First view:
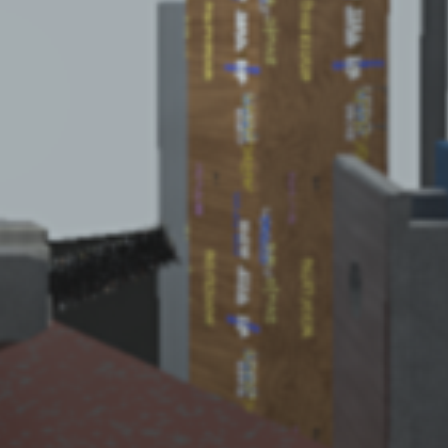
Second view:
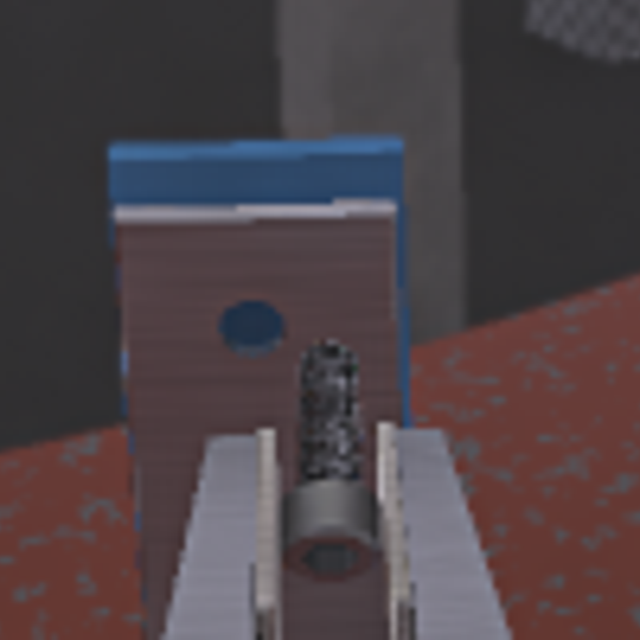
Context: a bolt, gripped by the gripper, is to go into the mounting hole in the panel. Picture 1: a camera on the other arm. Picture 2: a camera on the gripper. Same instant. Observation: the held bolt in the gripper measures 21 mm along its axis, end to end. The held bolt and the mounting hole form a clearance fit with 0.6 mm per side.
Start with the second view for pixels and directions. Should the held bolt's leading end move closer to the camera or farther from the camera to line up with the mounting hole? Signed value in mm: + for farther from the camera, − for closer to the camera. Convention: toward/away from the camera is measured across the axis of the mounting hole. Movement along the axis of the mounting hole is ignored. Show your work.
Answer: The second view: tip at x=329, y=359, mounting hole at x=252, y=328
The first view: tip at x=172, y=240, mounting hole at x=355, y=288
Let g be the gap along the axis, d the offset away from the second view's camera, and s the offset to the right in the second view
s ≈ 6.6 mm
In the second view it looks 2.5 mm out along the axis: 0.45 g + 0.89 d - 0.03 s = 2.5
In the first view it looks 17.0 mm out along the axis: 0.98 g + 0.05 d - 0.19 s = 17.0
Solving: g = 19.0 mm, d = -6.6 mm
=> 6.6

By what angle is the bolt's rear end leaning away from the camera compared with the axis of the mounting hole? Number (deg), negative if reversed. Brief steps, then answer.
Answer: If it were straight, the bolt would be seen about 28° from end-on
It's seen about 49° from end-on
Its rear end leans 49 - 28 = 21° farther from the camera, so its tip points closer to the camera
=> 21

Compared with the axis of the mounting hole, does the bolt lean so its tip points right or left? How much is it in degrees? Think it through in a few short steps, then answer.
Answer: Tip at x=329, y=359
20 mm back along its center line: x=330, y=548
If it were straight, that would be at x=335, y=479
The difference has a component of 4.9 px left
At about 13.61 px/mm, that's 4.9 / 13.61 = 0.4 mm
Its rear end leans asin(0.4 / 20) = 1° that way, so its tip points right
=> 1° right
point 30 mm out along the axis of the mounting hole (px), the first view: x=59, y=290
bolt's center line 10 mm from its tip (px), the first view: x=77, y=277
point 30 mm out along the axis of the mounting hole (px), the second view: x=247, y=492
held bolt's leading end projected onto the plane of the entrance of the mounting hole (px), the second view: x=324, y=266
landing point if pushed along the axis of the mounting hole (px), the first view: x=370, y=238

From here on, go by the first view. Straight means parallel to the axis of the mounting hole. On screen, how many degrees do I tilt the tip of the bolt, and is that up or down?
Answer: 20°, down
